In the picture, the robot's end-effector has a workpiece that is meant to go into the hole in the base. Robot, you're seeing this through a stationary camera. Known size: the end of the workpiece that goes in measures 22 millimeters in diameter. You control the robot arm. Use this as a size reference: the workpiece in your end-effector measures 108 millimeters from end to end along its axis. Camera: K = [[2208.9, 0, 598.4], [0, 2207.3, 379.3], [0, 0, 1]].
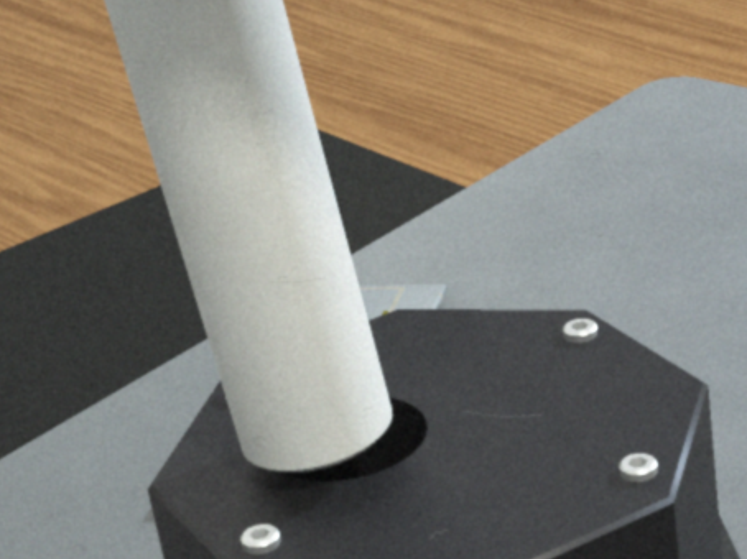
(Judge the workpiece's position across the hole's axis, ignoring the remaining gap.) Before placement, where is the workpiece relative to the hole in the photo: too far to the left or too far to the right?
It's too far to the left.

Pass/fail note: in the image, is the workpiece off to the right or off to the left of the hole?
Off to the left

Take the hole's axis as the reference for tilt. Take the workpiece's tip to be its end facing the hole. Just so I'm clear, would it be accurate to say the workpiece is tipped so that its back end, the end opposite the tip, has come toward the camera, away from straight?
No

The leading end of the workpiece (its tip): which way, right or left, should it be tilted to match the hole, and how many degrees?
Left, 4.8°

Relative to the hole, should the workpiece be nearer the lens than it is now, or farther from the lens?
Farther
